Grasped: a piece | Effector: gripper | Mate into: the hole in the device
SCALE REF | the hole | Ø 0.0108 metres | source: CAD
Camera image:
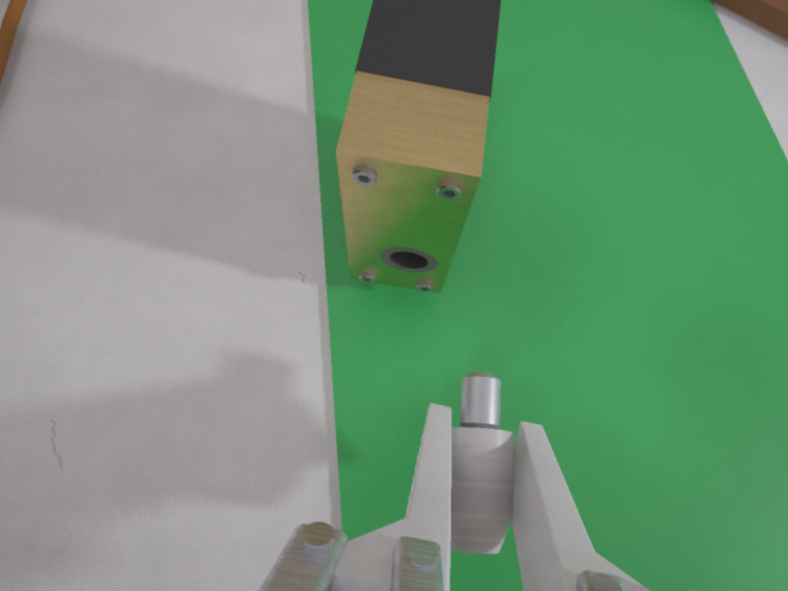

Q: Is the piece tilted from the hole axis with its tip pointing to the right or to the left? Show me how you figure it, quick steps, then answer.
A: Tip at (481, 374)
30 mm back along its center line: (476, 503)
If it were straight, that would be at (469, 503)
The difference has a component of 6.6 px to the right
At about 4.31 px/mm, that's 6.6 / 4.31 = 1.5 mm
Its rear end leans asin(1.5 / 30) = 3° that way, so its tip points to the left
=> left

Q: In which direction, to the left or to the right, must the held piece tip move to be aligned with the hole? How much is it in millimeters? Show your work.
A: Tip at (481, 374), hole at (408, 260)
Gap along the axis ≈ 28.5 mm
Pushed straight in, it lands at (490, 274)
Its miss has a component of 82.4 px to the right
Scale that way ≈ 3.61 px/mm
Offset = 82.4 / 3.61 = 22.8 mm
=> left, 22.8 mm

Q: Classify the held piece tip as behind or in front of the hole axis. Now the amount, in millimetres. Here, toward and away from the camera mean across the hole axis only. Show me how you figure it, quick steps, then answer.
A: Tip at (481, 374), hole at (408, 260)
Gap along the axis ≈ 28.5 mm
Pushed straight in, it lands at (490, 274)
Its miss has a component of 3.5 px away from the viewer
Scale that way ≈ 1.49 px/mm
Offset = 3.5 / 1.49 = 2.3 mm
=> behind, 2.3 mm
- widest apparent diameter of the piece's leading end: 28 px
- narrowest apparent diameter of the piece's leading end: 6 px
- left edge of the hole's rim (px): (389, 257)
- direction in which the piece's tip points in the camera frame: [0.06, -0.91, 0.40]
